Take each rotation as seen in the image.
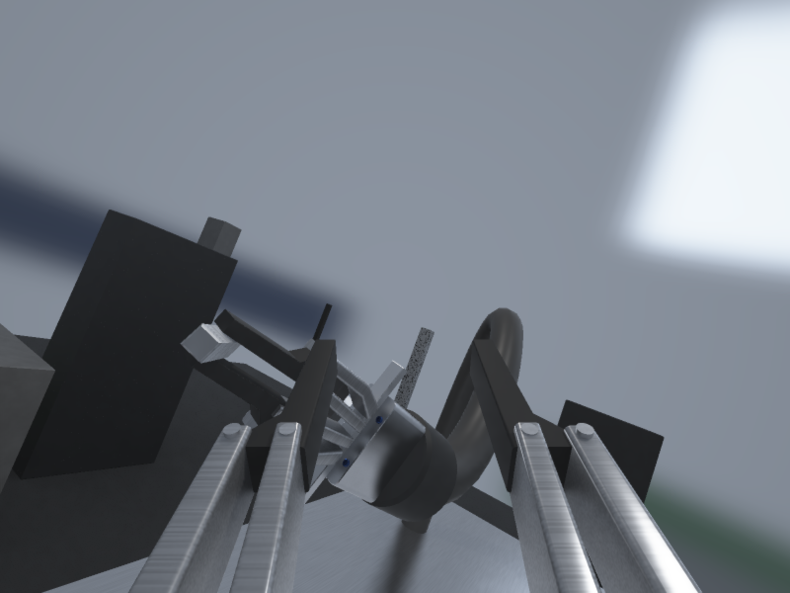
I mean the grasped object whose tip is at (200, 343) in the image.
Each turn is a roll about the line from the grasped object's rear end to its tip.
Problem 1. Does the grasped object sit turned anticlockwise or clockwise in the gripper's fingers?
clockwise
